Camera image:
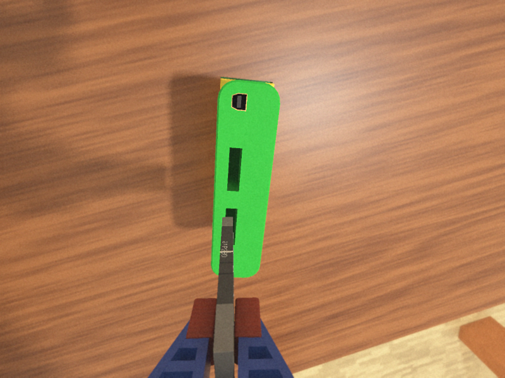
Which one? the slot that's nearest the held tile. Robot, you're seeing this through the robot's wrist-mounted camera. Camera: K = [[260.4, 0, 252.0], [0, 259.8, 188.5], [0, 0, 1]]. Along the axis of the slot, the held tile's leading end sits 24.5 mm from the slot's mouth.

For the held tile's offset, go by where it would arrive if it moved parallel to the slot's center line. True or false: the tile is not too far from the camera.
True
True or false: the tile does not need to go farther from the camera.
False
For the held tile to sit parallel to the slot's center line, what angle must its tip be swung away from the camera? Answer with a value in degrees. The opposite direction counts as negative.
1.4
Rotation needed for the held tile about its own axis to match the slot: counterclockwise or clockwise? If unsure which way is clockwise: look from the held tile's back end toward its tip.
Clockwise
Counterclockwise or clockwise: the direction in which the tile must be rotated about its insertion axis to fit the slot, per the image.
clockwise
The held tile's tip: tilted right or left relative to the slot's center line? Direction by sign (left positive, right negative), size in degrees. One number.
0.5
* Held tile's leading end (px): [228, 236]
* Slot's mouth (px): [230, 227]
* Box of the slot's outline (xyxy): [223, 208, 237, 244]
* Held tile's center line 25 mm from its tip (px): [227, 265]
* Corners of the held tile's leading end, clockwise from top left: [222, 217], [232, 216], [233, 255], [223, 255]
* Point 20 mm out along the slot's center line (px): [230, 243]
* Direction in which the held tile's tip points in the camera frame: [-0.07, -0.39, 0.92]
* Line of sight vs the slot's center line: 30.1 degrees
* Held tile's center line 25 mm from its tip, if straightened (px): [227, 264]
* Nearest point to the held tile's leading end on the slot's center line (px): [229, 248]
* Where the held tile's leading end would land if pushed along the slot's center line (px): [228, 216]
